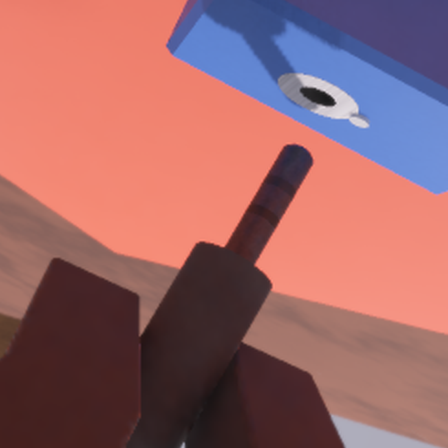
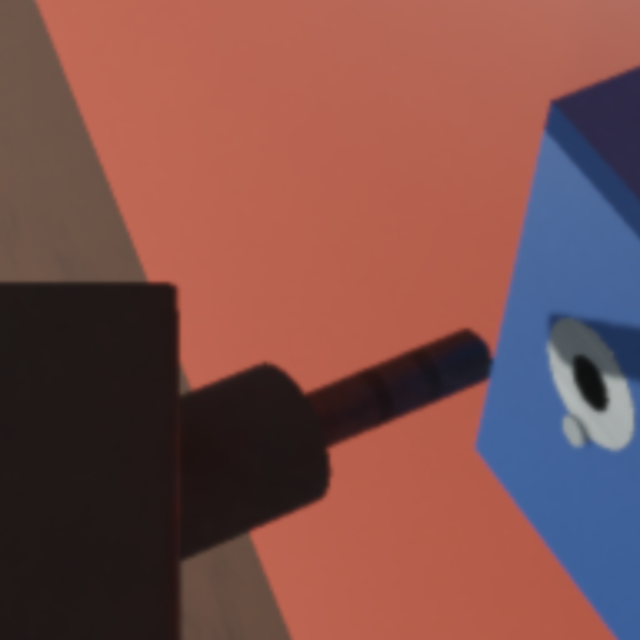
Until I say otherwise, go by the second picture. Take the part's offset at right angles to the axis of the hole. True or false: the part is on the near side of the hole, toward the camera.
False
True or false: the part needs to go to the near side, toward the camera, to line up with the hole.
True
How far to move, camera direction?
4.7 mm toward the camera.
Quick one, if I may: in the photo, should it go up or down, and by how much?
Down, 4.3 mm
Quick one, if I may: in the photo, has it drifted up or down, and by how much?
Up, 4.3 mm
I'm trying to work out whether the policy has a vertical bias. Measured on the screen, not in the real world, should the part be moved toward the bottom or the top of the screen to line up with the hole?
Bottom
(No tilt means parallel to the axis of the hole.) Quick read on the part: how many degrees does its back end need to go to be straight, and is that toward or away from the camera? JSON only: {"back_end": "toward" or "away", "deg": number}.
{"back_end": "away", "deg": 7}
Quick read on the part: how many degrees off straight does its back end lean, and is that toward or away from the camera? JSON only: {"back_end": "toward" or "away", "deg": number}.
{"back_end": "toward", "deg": 7}
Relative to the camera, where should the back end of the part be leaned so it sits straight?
Away from the camera
